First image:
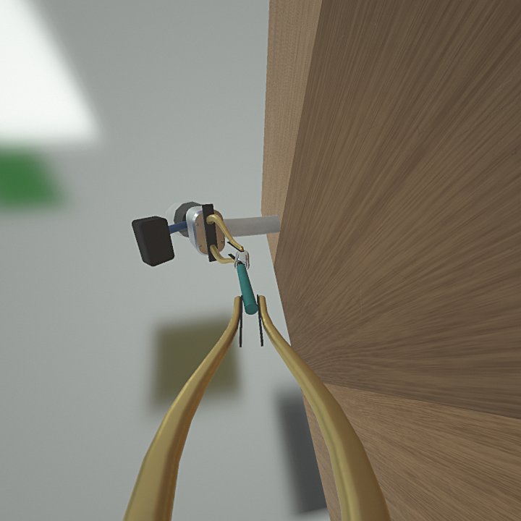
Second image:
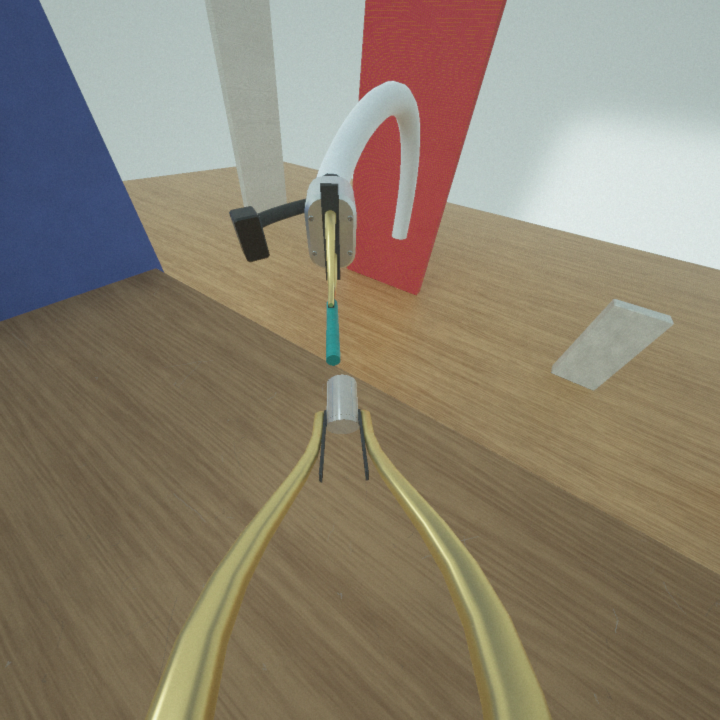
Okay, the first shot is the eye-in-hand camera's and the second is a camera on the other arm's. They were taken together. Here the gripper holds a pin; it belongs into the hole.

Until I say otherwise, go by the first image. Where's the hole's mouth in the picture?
x=241, y=265

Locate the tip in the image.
x=241, y=268

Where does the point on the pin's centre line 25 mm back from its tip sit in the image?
x=244, y=280

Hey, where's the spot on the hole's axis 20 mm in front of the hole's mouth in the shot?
x=241, y=274

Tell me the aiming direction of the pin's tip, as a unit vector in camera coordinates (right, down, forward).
[-0.17, -0.39, 0.90]

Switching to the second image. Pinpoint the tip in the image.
x=333, y=360

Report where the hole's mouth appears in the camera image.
x=341, y=383

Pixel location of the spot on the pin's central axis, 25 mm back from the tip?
x=332, y=334

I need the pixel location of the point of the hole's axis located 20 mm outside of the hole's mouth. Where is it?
x=341, y=355

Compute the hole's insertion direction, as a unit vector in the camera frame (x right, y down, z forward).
[0.05, 0.77, -0.63]

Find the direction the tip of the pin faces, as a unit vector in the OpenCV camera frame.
[0.07, 0.69, -0.72]

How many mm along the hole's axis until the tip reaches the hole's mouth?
15.8 mm

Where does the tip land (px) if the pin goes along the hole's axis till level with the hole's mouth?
x=333, y=383

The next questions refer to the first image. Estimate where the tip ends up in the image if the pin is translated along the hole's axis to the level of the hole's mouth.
x=241, y=261

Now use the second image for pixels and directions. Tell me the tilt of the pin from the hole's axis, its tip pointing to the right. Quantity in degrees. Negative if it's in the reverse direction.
1

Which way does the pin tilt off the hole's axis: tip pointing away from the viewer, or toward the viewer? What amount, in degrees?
7 deg toward

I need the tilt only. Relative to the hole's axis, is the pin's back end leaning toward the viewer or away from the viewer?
away

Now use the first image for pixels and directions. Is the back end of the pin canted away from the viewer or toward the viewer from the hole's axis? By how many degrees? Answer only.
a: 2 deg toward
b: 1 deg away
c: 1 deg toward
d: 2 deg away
a

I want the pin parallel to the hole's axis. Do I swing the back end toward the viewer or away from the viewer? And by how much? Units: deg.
2 deg away
